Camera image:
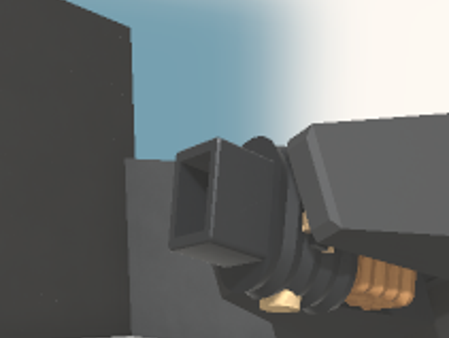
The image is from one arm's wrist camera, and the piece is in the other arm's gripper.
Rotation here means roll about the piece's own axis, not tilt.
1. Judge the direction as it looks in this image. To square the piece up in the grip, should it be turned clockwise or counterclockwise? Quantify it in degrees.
18° counterclockwise

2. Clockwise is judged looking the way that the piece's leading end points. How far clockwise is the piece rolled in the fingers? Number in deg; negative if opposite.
-18

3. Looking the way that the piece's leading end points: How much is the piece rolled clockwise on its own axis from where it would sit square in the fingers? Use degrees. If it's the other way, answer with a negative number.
-18

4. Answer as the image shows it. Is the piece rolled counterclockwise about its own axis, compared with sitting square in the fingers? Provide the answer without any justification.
No
